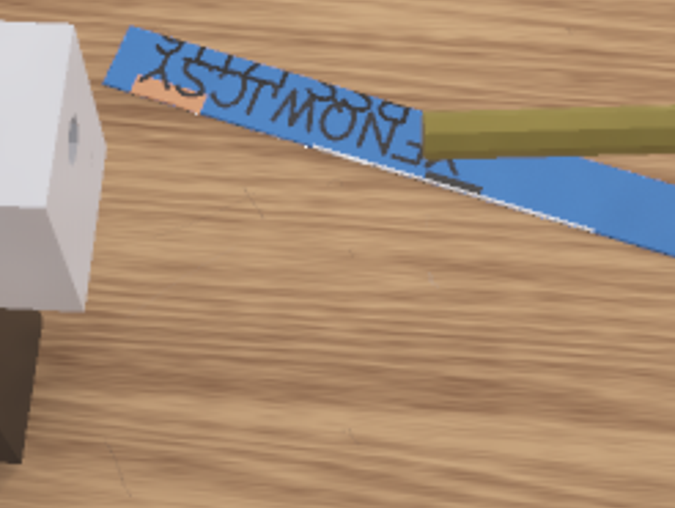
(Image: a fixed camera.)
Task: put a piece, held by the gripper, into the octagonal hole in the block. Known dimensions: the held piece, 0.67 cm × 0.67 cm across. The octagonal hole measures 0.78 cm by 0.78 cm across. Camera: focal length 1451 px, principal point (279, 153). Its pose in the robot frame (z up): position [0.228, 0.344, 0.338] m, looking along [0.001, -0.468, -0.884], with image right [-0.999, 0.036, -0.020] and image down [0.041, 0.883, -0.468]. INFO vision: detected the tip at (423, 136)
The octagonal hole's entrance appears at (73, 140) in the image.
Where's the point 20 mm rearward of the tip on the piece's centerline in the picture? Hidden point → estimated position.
(557, 132)
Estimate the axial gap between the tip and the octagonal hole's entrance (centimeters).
5.5
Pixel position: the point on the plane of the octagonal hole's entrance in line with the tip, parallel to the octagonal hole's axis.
(59, 119)
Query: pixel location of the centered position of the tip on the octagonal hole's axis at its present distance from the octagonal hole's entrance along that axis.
(418, 156)
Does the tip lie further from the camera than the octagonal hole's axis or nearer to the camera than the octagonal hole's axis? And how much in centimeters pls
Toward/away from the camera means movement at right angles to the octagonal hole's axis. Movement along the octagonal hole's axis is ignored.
Unclear from this view: somewhere between 1.4 cm nearer and 0.3 cm nearer. I'd look again from closer, or from another side.
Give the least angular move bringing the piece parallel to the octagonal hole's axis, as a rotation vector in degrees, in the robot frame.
[0, 0, -5]
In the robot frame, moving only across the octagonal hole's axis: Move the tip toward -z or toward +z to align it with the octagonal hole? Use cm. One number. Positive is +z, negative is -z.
-1.1
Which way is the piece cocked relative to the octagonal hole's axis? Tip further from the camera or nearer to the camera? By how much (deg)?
2° nearer
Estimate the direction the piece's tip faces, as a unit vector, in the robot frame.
[1.00, -0.02, 0.00]
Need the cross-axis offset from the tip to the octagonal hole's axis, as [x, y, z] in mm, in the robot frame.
[-0.2, -2.5, -11.4]
